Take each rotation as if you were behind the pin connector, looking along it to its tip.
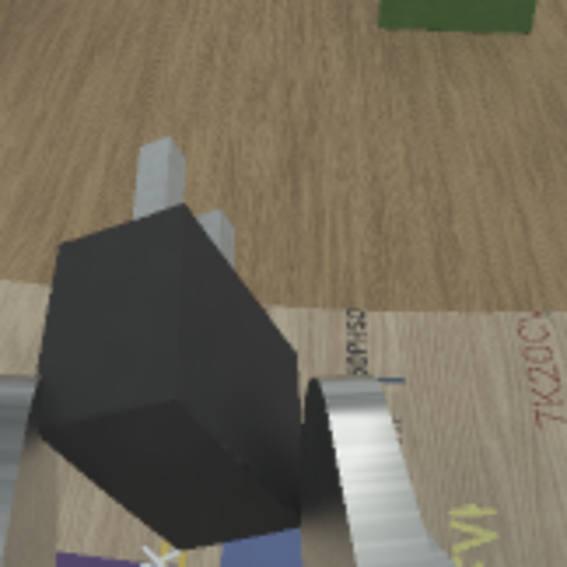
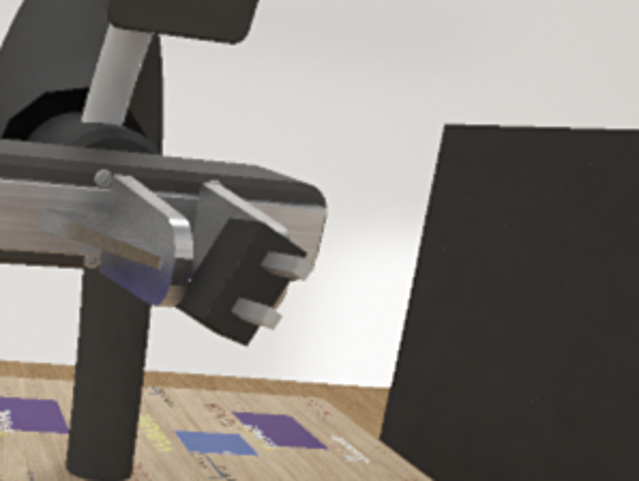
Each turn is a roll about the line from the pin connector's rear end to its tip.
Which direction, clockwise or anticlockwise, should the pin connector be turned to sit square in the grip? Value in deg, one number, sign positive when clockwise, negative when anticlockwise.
28
